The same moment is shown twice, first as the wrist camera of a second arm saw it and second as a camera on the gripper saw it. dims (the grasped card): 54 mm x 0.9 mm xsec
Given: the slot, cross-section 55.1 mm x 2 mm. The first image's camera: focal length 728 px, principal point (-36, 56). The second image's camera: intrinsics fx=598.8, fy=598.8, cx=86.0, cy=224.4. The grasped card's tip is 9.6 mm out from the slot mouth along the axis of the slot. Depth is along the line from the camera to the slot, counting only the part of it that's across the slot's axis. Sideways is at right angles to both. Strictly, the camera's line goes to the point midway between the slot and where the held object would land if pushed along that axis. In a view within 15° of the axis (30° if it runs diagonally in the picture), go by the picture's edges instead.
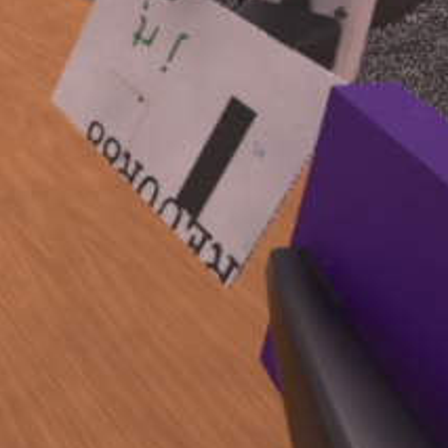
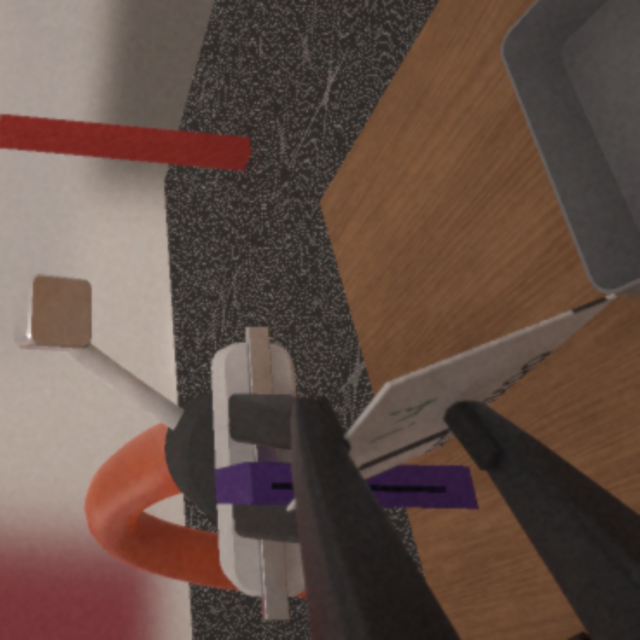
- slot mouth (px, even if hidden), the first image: (322, 227)
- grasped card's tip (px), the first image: (287, 193)
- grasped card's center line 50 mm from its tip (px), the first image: (152, 81)
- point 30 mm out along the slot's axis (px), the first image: (252, 146)
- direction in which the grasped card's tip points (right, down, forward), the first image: [0.38, 0.46, -0.80]
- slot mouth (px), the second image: (358, 487)
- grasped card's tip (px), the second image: (365, 477)
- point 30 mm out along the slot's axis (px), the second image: (404, 485)
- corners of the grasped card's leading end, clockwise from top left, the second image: (290, 507), (434, 445), (436, 448), (292, 510)
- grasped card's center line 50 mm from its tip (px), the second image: (431, 411)
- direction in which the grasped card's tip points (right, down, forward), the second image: [0.04, 0.64, 0.77]
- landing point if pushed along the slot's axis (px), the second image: (352, 478)
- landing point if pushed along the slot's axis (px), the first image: (311, 222)
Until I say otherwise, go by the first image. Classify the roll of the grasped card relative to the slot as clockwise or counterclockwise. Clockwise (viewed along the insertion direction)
counterclockwise
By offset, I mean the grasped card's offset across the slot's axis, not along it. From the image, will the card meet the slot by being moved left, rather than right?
No
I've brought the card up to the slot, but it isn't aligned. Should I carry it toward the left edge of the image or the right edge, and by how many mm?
The right edge, 1 mm
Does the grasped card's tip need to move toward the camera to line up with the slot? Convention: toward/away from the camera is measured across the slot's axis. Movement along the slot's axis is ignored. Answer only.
no
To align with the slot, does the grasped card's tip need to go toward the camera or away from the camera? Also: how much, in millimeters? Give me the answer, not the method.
away, 3 mm
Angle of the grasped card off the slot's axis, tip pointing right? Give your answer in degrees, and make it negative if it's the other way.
9
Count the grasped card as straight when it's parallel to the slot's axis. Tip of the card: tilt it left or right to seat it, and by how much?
Left by 9°
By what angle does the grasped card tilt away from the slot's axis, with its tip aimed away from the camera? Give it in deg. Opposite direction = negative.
12
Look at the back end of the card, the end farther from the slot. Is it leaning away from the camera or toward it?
Toward it
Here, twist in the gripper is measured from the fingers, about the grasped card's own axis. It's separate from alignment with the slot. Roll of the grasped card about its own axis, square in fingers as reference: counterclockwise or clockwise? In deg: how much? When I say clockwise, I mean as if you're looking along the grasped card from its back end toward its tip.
counterclockwise, 20°
